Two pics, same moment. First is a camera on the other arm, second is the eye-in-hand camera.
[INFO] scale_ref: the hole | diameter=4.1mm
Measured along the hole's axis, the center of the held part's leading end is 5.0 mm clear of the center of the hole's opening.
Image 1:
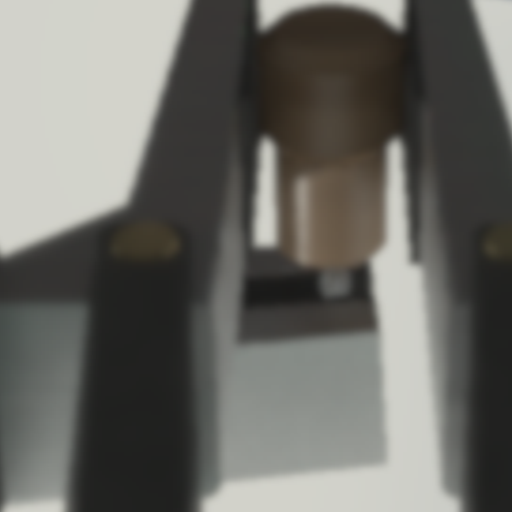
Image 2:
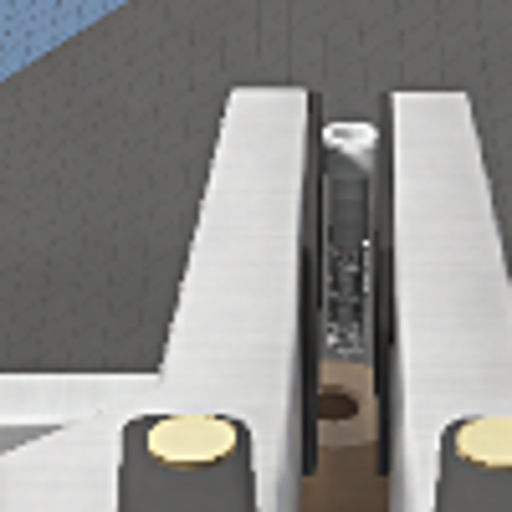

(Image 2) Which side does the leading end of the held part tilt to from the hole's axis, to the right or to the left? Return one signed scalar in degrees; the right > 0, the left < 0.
0

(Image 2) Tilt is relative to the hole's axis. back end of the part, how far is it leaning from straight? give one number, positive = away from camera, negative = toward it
+3°

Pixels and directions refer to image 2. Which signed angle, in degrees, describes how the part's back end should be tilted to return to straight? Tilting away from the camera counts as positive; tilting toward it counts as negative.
-3°

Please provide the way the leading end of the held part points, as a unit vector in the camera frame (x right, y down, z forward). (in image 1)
[-0.06, -0.89, -0.45]

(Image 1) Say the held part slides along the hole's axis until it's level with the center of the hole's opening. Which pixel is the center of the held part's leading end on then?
(335, 230)

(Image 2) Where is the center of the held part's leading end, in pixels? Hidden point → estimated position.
(347, 345)

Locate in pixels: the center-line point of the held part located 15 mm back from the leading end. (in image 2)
(349, 168)

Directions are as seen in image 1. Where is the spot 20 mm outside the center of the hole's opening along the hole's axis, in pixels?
(331, 391)

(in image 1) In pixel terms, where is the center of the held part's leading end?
(335, 270)

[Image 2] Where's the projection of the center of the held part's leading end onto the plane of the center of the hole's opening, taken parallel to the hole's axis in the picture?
(346, 399)

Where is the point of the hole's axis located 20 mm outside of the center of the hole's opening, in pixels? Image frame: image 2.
(336, 175)

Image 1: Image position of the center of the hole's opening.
(331, 236)

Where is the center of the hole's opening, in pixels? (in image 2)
(332, 402)
